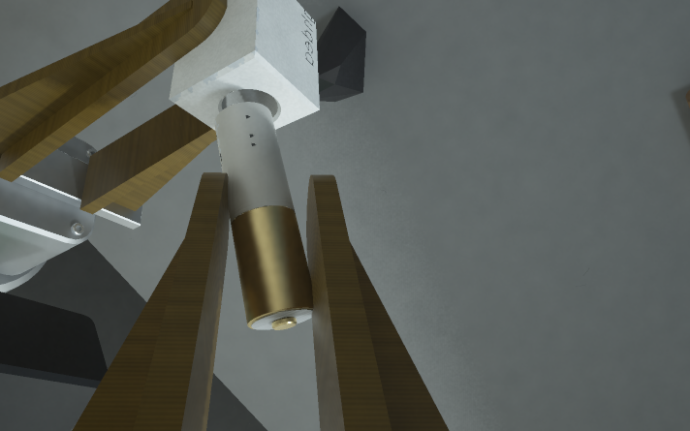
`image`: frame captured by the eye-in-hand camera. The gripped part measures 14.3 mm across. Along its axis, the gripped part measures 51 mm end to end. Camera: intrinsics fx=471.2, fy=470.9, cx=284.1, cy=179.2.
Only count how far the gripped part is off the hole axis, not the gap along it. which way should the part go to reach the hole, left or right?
right
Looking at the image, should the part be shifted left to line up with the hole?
No
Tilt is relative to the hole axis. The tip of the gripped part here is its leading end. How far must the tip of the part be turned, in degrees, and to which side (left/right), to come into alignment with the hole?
12 degrees, right
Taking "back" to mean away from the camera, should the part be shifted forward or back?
back
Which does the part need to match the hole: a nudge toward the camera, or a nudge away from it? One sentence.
It needs a nudge away from the camera.
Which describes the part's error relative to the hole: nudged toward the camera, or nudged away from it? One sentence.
It's nudged toward the camera.
